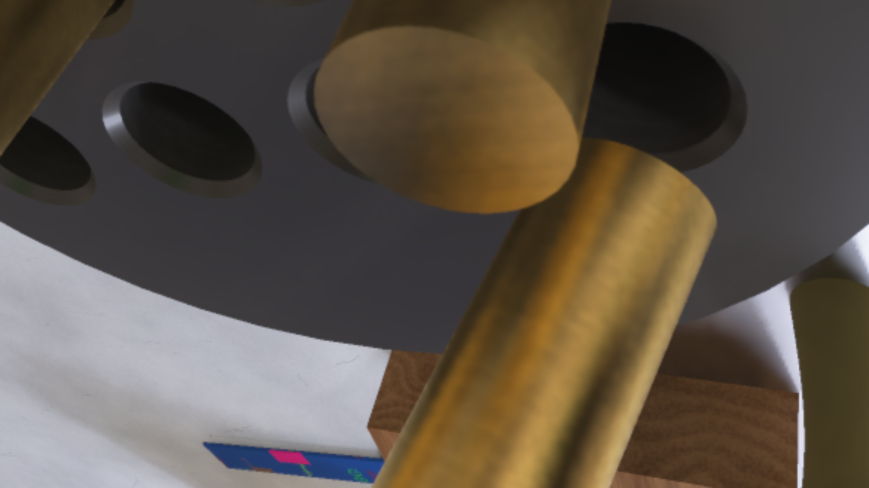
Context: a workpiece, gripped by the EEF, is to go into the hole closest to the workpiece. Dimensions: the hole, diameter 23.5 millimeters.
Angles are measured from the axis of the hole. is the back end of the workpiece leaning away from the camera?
yes
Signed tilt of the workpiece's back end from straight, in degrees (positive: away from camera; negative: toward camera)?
+10°
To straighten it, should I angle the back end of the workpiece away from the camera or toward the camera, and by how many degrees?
Toward the camera, 10 degrees
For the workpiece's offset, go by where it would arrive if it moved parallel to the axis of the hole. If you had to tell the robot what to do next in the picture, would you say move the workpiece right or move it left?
I'd say move it left.
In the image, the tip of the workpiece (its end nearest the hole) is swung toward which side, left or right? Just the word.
right
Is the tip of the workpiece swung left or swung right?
It's swung right.
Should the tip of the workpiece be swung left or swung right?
It should be swung left.
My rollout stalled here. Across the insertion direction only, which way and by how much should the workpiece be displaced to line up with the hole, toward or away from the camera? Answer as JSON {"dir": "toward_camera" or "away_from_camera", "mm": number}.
{"dir": "toward_camera", "mm": 3.9}
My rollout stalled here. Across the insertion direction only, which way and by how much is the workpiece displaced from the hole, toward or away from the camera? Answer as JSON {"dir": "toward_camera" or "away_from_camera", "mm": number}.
{"dir": "away_from_camera", "mm": 3.9}
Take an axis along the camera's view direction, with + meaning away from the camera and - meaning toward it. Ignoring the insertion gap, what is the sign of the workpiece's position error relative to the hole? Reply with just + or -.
+
